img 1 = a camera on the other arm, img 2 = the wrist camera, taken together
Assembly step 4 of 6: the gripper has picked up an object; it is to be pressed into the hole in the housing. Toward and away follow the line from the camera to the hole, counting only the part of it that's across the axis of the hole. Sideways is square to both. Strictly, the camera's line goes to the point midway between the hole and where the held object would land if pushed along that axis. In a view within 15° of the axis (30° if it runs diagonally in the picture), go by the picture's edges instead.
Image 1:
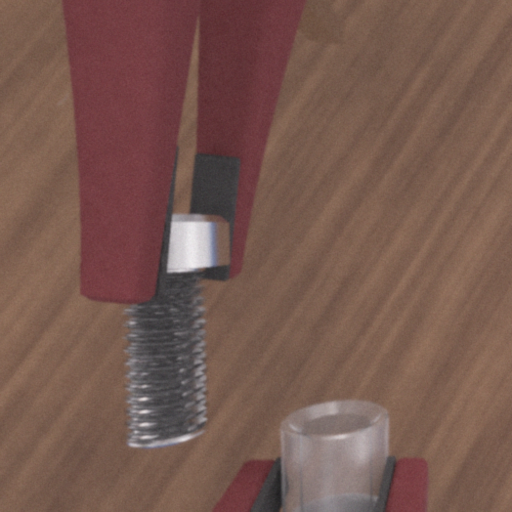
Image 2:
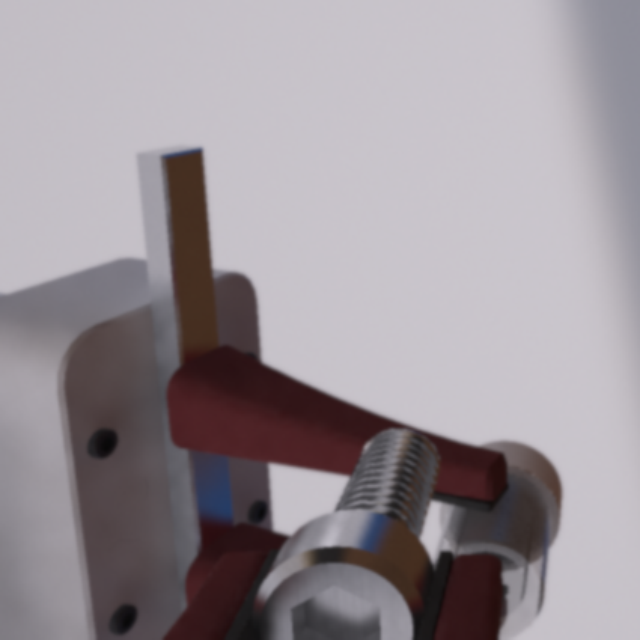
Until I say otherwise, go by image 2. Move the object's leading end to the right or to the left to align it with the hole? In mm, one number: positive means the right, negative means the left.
18.0
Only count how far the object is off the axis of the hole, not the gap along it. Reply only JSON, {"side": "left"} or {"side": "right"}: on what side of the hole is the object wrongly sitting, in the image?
{"side": "left"}
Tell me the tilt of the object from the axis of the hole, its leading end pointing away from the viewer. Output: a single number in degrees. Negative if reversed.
1
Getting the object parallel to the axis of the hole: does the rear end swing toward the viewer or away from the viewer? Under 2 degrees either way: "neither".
neither
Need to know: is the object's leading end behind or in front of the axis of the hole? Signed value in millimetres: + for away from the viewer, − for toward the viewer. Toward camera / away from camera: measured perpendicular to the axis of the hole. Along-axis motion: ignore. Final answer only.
-19.3
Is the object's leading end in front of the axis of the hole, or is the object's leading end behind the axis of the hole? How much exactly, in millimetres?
19.3 mm in front
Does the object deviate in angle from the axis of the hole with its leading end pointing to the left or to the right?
left
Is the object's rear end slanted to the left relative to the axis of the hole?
no
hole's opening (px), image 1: (336, 416)
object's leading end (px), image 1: (168, 434)
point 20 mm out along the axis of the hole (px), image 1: (334, 308)
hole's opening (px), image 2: (484, 593)
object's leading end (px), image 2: (400, 463)
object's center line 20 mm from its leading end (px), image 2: (369, 544)
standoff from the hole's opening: 1.9 mm
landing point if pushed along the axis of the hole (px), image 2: (403, 456)
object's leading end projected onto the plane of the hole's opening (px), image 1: (168, 446)
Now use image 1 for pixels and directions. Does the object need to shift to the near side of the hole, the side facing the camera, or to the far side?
far
